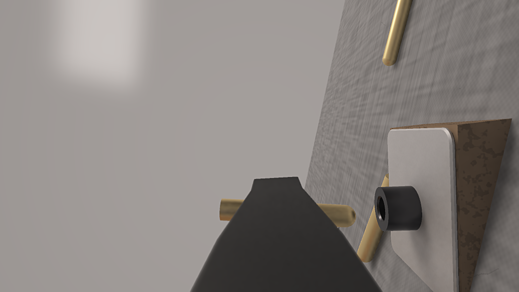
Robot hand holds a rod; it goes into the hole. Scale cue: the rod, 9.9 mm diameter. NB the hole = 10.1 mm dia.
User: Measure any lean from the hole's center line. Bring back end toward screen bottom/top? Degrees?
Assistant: Toward screen bottom, 5°

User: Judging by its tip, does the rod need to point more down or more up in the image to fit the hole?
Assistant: up

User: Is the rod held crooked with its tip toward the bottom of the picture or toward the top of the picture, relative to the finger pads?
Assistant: down

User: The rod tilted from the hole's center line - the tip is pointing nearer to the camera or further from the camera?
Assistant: further

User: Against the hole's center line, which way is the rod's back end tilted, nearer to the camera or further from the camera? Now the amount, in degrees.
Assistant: nearer, 2°

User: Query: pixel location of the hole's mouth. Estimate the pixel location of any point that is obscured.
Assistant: (380, 208)

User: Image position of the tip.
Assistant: (355, 216)

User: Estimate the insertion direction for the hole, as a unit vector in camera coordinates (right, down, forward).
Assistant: [1.00, -0.05, -0.06]

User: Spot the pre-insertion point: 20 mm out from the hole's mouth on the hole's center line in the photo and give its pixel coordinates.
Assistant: (335, 210)

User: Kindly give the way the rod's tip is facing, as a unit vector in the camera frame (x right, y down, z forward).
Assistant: [1.00, 0.04, -0.05]

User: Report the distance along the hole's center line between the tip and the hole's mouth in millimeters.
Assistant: 11.1 mm

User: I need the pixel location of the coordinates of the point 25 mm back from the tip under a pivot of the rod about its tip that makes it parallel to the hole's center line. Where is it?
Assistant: (299, 218)

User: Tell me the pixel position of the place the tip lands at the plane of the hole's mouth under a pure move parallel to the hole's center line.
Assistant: (381, 215)
